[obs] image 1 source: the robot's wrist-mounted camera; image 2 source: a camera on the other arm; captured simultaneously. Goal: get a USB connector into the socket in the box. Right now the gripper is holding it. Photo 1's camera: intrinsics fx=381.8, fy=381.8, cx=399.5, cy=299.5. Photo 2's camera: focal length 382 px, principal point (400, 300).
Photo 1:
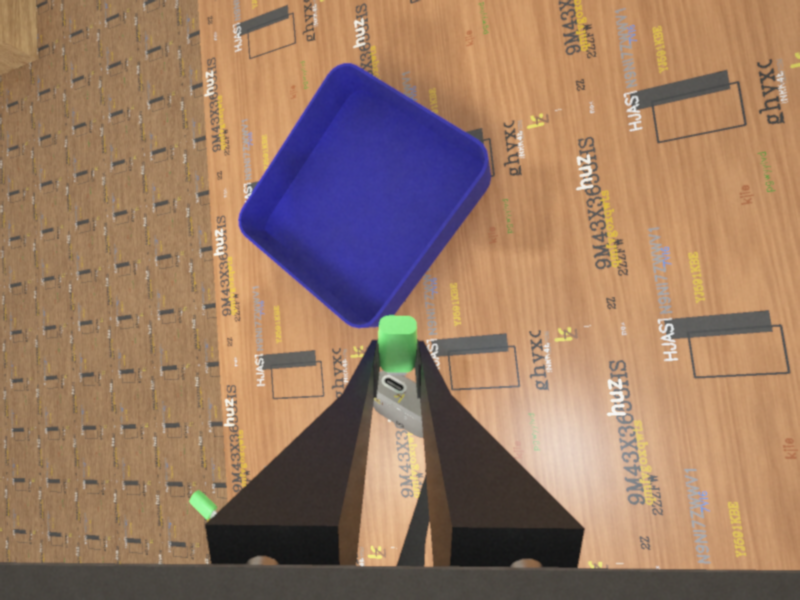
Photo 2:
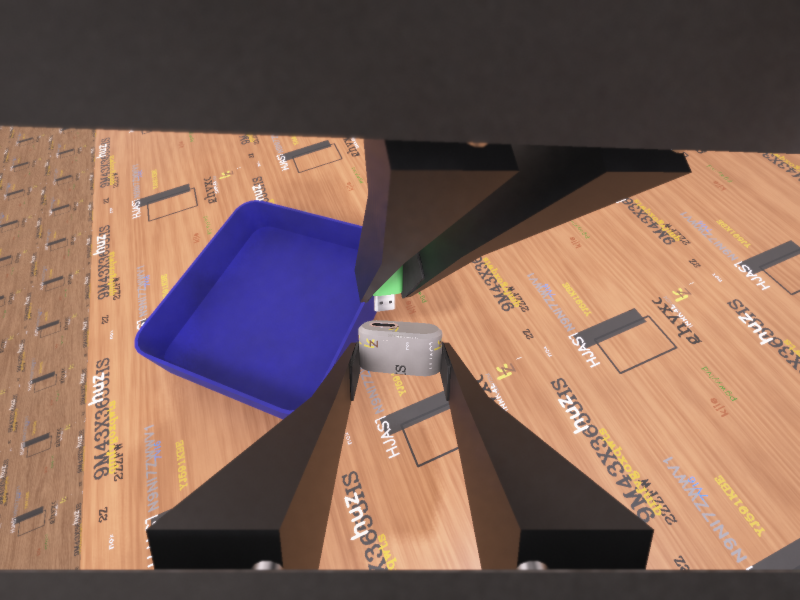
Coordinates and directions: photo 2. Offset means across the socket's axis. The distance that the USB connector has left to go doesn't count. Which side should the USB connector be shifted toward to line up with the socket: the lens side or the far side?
the lens side
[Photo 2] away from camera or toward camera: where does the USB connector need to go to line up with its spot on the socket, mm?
toward camera, 2.4 mm
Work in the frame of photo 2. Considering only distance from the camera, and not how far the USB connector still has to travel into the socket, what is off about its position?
It is too far from the camera
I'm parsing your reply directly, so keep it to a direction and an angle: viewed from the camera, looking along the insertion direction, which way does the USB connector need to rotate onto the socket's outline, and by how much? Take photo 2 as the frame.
clockwise 31.9°
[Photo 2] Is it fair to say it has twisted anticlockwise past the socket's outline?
Yes
